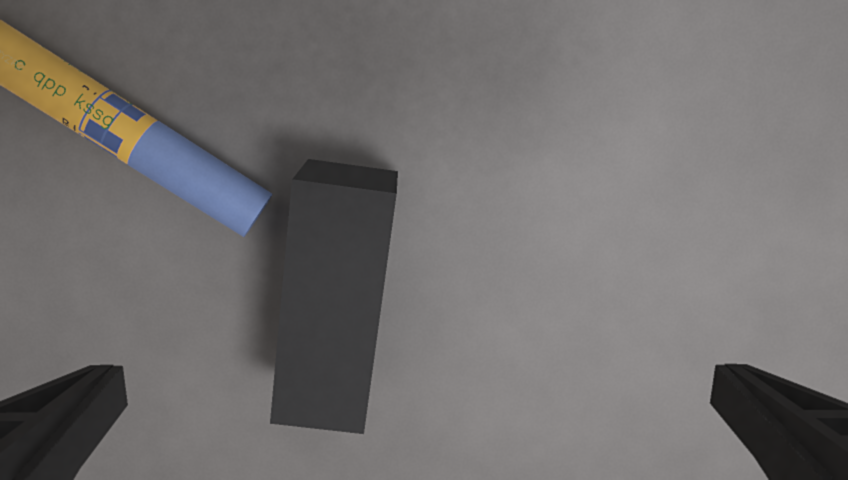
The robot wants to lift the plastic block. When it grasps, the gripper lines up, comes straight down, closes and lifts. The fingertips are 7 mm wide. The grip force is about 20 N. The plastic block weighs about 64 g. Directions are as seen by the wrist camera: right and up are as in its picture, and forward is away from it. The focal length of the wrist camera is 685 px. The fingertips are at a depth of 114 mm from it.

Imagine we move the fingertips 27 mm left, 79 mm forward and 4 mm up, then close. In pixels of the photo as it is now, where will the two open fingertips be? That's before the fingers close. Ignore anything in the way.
(152, 309) and (499, 309)

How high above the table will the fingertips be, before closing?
38 mm

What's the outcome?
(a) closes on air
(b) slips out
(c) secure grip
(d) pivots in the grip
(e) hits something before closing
a
